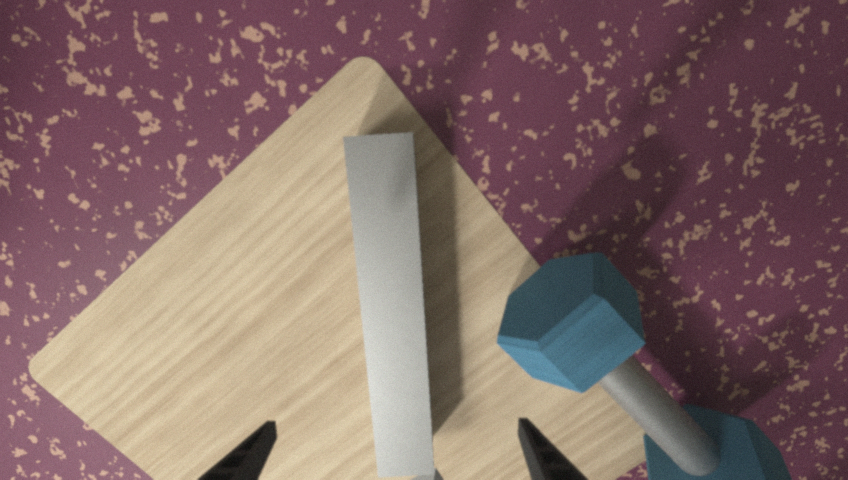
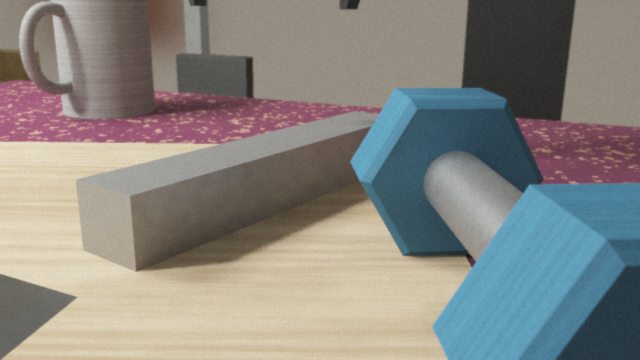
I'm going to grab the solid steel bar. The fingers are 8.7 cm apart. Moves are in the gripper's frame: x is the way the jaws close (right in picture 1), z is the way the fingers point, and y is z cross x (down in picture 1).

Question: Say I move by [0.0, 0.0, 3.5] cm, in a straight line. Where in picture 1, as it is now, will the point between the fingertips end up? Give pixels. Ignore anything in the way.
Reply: [402, 371]

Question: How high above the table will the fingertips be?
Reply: 5.7 cm

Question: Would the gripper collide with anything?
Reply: No.

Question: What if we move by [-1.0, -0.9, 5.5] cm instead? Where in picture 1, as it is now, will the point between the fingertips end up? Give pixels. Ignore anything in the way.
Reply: [383, 333]

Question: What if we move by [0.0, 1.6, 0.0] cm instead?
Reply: [398, 465]

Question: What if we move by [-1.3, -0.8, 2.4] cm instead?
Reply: [369, 369]

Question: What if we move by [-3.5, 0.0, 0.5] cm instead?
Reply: [304, 418]
